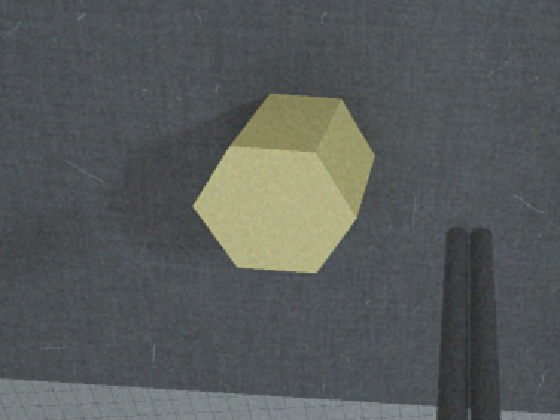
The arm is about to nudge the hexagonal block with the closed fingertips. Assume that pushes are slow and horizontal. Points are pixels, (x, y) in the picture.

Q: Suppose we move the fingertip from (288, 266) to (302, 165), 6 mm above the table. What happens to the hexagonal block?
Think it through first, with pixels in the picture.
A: In the picture, it goes mostly up.
The center of mass is at (292, 178). Projected to the push's height, it's at (302, 158).
The push's line passes through the center of mass.
Pushing up, through the center of mass, slides it with almost no turn.
Answer: It slides along with almost no turn.
